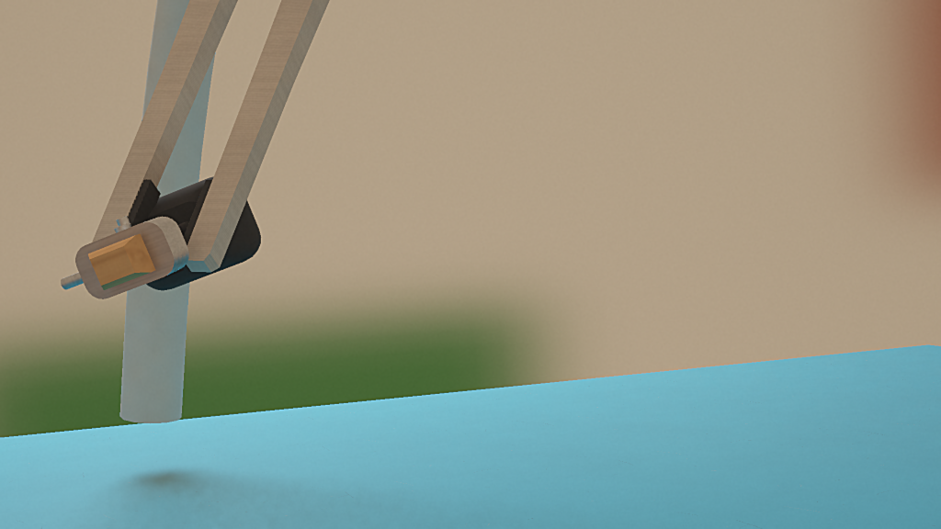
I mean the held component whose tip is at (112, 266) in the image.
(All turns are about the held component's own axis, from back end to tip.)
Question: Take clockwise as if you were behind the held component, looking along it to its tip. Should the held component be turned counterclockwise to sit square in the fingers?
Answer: Yes
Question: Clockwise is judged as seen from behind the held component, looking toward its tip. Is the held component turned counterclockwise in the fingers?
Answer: No
